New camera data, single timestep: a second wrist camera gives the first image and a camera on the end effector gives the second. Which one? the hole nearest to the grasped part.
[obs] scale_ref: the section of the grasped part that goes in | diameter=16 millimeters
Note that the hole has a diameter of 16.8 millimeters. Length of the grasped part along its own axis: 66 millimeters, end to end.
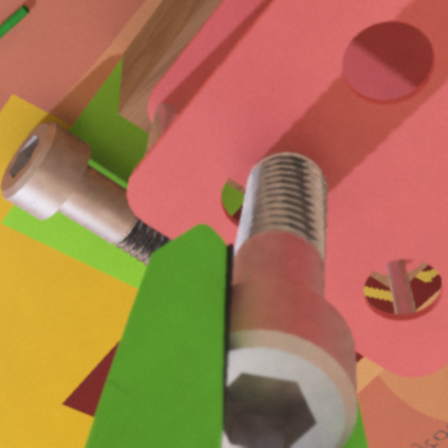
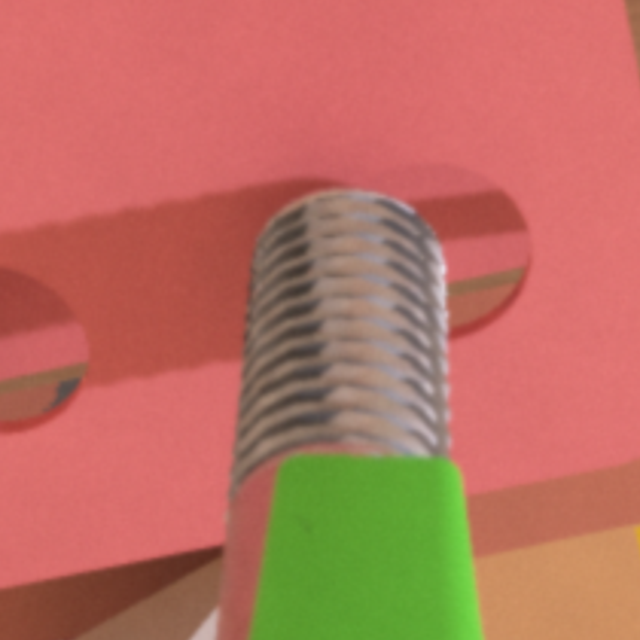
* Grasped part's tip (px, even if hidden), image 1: x=287, y=185
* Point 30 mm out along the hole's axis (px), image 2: x=433, y=469
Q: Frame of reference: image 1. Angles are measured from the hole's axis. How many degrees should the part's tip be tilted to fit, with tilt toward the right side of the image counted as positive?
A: -4°
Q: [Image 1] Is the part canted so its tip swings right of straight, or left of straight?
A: Right
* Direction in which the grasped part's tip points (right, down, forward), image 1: [0.12, -0.42, 0.90]
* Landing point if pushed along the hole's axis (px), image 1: x=287, y=182
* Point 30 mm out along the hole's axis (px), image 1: x=261, y=296
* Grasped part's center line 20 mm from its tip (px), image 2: x=342, y=424
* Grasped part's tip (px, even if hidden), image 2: x=347, y=262
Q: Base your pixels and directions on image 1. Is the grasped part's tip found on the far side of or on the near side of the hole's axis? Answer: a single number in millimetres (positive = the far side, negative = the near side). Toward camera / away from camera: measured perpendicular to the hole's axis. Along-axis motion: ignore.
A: -4.0
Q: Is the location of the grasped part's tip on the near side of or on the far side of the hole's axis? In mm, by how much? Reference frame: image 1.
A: Near side, 4.0 mm
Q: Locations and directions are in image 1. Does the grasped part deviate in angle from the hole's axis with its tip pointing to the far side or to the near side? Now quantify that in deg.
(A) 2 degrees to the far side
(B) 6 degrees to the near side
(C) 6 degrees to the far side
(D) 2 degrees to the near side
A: C
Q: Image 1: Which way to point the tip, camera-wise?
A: Toward the camera.
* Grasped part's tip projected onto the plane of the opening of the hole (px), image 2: x=348, y=256
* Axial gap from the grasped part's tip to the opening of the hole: 1.0 mm
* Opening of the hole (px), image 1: x=262, y=199
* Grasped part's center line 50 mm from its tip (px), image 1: x=270, y=340
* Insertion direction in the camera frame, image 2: [0.05, -0.51, 0.86]
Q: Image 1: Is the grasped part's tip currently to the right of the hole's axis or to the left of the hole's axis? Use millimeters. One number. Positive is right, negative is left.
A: 5.1
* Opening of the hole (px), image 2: x=427, y=255
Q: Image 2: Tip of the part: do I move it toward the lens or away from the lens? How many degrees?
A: Away from the lens, 7°
